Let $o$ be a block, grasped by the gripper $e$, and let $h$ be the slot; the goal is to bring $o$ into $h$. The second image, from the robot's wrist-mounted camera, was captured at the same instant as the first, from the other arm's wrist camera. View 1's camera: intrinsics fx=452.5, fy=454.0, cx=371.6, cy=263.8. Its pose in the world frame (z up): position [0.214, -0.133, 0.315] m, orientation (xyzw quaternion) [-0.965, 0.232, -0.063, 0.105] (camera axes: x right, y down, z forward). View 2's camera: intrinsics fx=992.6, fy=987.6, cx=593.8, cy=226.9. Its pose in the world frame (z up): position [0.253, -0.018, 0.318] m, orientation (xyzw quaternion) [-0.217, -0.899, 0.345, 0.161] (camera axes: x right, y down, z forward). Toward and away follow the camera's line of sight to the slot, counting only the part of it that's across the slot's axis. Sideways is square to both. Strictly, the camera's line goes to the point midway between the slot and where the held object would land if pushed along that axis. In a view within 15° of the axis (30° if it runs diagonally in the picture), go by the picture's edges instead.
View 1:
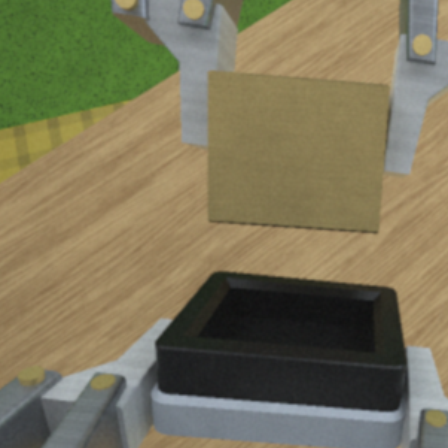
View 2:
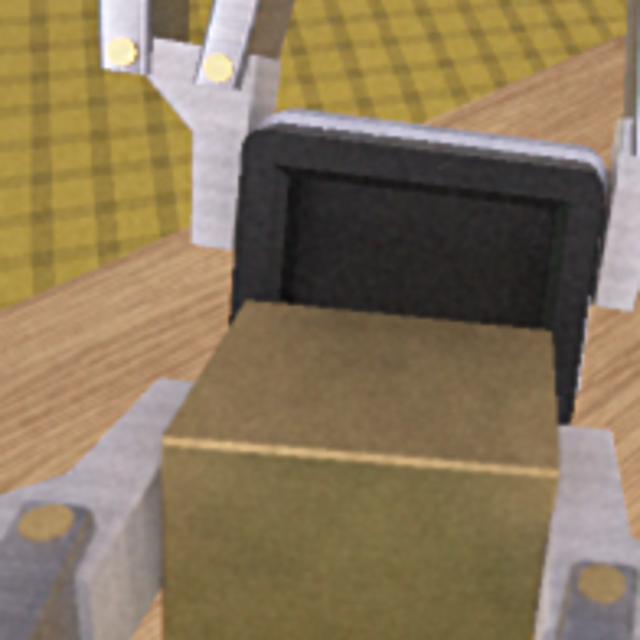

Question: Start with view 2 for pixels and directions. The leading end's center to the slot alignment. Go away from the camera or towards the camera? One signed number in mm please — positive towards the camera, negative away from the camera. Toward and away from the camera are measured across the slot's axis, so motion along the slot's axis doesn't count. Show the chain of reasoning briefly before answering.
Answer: View 2: leading end at (393, 405), slot at (412, 287)
View 1: leading end at (301, 221), slot at (295, 311)
Let g be the gap along the axis, d the offset away from view 2's camera, and s the offset to the right in view 2
s ≈ 4.4 mm
In view 2 it looks 16.3 mm out along the axis: 0.28 g + 0.96 d - 0.05 s = 16.3
In view 1 it looks 24.4 mm out along the axis: 0.89 g + 0.42 d + 0.18 s = 24.4
Solving: g = 21.3 mm, d = 11.0 mm
=> 11.0
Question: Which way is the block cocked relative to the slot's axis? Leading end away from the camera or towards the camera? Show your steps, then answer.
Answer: If it were straight, the block would be seen about 23° from end-on
It's seen about 31° from end-on
Its rear end leans 31 - 23 = 8° away from the camera, so its leading end points towards the camera
=> towards
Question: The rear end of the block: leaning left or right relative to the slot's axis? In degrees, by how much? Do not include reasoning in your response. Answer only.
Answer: right, 4°
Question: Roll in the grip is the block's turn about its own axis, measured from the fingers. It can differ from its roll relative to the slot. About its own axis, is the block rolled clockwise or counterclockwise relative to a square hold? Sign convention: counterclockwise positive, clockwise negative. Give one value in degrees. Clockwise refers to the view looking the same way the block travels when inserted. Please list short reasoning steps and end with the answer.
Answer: Across its leading end, its midline runs from (248, 392) to (535, 418)
Square in the fingers, that would run from (248, 394) to (535, 417)
So it's rolled about 1° clockwise
=> -1
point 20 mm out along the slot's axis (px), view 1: (299, 239)
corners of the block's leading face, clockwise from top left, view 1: (210, 222), (240, 211), (373, 220), (376, 233)
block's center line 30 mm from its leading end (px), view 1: (306, 106)
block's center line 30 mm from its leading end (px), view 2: (361, 542)
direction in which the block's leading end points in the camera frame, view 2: [-0.07, -0.35, 0.93]
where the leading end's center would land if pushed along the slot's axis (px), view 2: (412, 357)
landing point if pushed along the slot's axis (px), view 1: (297, 292)
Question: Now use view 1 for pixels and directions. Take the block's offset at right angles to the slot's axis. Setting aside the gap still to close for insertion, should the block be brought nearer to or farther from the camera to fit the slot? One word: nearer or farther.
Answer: nearer
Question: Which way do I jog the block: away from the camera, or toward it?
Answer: toward
